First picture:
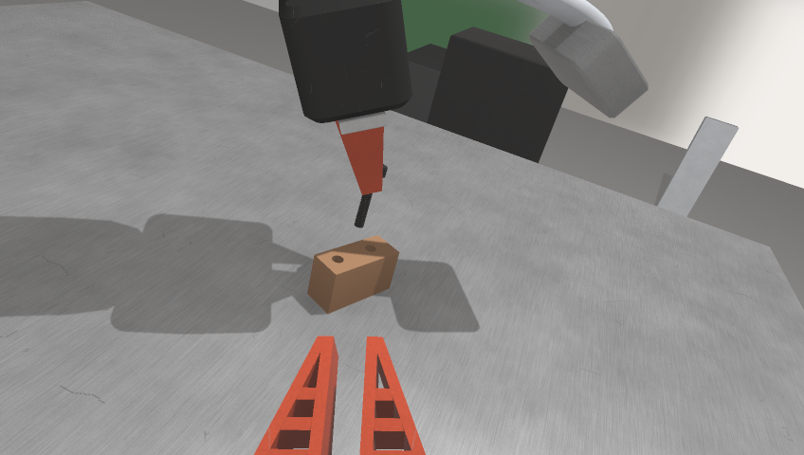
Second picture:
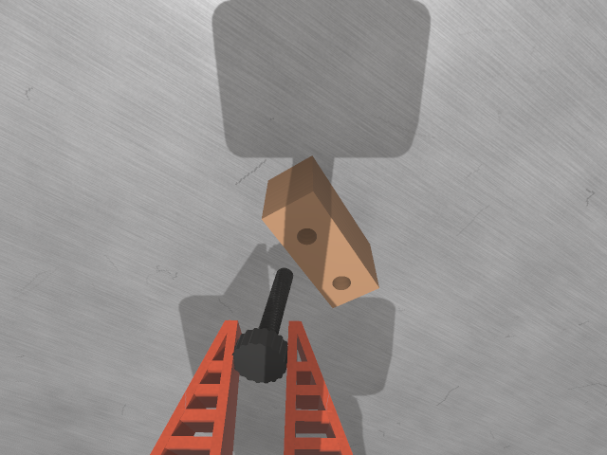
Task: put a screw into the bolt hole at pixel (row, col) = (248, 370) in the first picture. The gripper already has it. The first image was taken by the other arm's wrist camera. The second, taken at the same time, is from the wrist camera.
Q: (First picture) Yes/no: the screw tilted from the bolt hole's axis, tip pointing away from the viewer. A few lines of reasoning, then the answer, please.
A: If it were straight, the screw would be seen about 59° from end-on
It's seen about 67° from end-on
Its rear end leans 67 - 59 = 8° away from the viewer, so its tip points toward the viewer
So: no
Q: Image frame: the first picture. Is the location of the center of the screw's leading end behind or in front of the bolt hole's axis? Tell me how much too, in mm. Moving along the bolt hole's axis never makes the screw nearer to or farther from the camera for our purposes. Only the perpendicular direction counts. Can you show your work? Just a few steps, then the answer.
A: The first picture: tip at (358, 225), bolt hole at (370, 248)
The second picture: tip at (285, 274), bolt hole at (306, 236)
Let g be the gap along the axis, d the offset away from the first picture's camera, and s the offset to the right in the first picture
s ≈ -10.0 mm
In the first picture it looks 11.4 mm out along the axis: 0.83 g + 0.55 d + 0.01 s = 11.4
In the second picture it looks -7.4 mm across the axis (right is positive): -0.96 d + 0.27 s = -7.4
Solving: g = 10.6 mm, d = 4.9 mm
So: 4.9 mm behind
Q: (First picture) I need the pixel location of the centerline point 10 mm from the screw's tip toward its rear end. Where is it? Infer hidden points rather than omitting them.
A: (362, 210)
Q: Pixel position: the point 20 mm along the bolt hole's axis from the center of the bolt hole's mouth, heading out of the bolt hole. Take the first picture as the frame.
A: (377, 220)
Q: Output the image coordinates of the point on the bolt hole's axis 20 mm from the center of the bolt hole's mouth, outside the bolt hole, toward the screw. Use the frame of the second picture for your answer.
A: (306, 273)
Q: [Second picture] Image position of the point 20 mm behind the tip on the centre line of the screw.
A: (273, 313)
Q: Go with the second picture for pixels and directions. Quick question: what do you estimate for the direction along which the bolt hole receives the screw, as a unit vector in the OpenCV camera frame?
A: [0.00, -0.56, 0.83]
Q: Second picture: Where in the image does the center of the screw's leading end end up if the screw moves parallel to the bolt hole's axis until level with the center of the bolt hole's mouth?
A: (286, 255)
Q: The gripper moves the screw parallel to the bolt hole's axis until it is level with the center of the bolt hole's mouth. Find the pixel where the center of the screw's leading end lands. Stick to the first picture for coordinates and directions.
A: (355, 240)
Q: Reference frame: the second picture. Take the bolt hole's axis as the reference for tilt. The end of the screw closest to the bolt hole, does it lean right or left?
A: It leans right.
